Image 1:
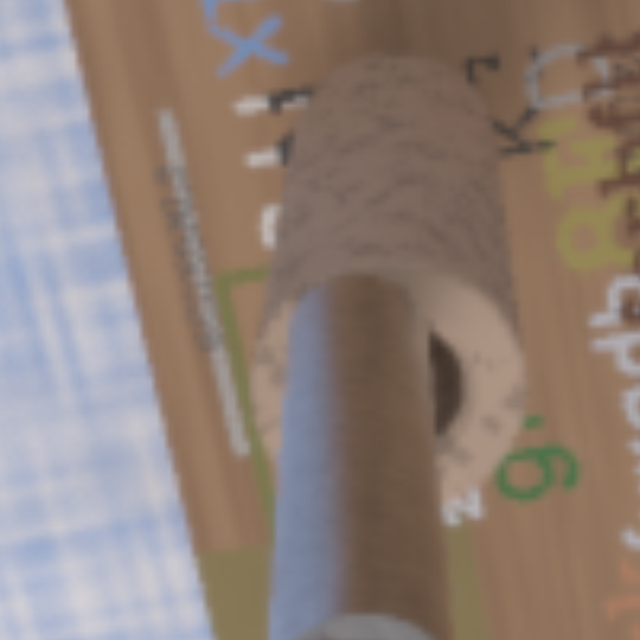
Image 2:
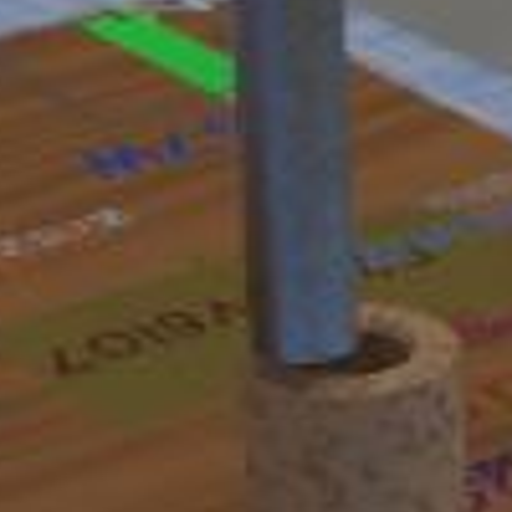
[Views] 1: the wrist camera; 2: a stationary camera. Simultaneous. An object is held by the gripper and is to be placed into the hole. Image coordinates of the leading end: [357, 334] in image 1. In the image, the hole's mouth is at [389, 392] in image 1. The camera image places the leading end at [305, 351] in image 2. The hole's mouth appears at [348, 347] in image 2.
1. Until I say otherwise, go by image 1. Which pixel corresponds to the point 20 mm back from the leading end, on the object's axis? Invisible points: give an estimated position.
[358, 442]

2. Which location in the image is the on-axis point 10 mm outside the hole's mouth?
[387, 441]

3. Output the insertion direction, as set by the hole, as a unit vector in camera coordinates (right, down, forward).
[-0.05, -0.31, 0.95]

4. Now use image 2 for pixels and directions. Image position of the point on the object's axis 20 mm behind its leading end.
[295, 168]

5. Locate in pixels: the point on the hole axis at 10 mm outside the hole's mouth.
[343, 259]

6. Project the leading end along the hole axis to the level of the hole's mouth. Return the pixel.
[306, 368]

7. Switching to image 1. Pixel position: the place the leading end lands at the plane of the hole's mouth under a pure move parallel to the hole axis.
[358, 326]

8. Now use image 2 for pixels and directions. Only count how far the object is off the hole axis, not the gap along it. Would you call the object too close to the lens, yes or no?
Yes

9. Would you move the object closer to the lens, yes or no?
No

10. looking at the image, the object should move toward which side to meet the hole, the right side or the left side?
the right side

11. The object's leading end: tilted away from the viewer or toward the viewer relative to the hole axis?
Toward

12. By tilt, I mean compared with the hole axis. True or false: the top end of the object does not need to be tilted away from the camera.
True
